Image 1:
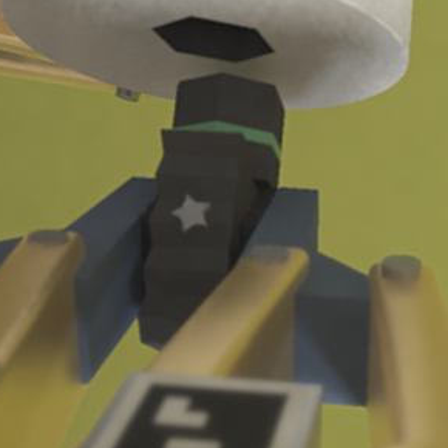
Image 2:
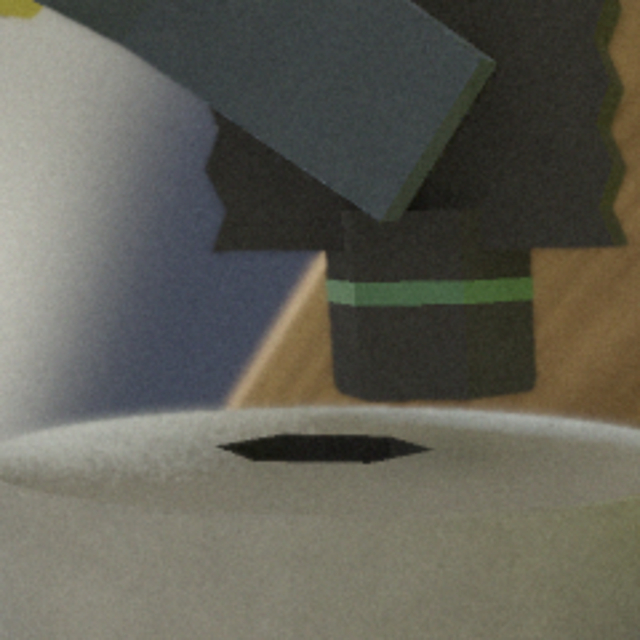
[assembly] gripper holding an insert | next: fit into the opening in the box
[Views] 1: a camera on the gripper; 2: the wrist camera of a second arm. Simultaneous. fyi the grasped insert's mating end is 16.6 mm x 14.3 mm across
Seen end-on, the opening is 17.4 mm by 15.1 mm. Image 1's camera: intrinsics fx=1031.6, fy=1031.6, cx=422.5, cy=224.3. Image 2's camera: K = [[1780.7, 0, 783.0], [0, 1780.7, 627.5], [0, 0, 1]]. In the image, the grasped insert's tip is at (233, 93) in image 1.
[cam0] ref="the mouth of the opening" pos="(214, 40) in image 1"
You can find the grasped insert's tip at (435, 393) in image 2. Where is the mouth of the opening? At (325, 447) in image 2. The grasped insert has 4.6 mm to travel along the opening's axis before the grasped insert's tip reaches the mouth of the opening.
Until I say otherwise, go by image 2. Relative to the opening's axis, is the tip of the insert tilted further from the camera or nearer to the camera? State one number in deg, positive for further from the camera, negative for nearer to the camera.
-1

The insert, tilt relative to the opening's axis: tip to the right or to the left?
right

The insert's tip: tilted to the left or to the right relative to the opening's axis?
right

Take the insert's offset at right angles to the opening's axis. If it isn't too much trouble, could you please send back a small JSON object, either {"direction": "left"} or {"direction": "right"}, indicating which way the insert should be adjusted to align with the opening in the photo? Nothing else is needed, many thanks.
{"direction": "left"}

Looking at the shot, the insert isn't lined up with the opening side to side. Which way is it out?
Right

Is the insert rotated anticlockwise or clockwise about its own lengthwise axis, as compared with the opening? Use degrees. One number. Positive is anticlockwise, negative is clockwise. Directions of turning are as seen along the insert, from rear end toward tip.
-8
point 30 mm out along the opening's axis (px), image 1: (190, 252)
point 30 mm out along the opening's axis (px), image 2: (314, 58)
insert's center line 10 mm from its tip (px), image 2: (428, 266)
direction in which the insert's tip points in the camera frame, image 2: [0.01, 0.97, 0.23]
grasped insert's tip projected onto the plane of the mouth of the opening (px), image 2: (436, 449)
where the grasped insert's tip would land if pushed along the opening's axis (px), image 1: (236, 63)

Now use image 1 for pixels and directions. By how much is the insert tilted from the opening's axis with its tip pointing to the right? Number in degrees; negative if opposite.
0
